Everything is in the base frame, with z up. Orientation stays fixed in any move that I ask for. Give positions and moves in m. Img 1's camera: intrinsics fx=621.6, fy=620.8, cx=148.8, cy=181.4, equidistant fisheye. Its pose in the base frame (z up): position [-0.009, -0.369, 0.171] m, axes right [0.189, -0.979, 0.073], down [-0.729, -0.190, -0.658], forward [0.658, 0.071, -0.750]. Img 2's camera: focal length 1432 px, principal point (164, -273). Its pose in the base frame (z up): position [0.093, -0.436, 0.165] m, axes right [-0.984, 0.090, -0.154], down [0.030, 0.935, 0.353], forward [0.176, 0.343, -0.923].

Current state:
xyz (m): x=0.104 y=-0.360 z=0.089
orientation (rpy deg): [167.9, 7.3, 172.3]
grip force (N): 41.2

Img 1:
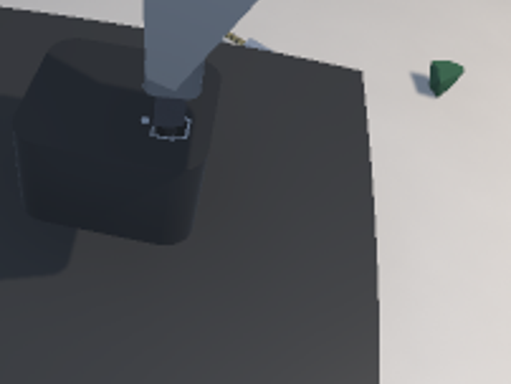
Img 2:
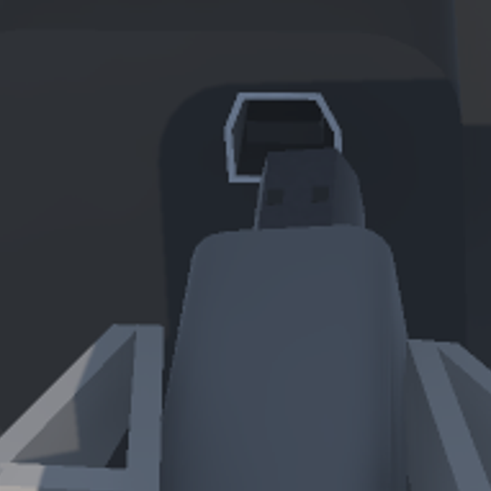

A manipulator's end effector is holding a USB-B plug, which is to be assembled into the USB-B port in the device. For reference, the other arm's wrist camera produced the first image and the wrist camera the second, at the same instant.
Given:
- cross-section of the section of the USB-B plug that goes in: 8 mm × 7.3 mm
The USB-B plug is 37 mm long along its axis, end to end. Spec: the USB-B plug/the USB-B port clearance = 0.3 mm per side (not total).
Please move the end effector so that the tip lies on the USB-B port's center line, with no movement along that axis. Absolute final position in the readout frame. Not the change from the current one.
x=0.107 y=-0.361 z=0.089
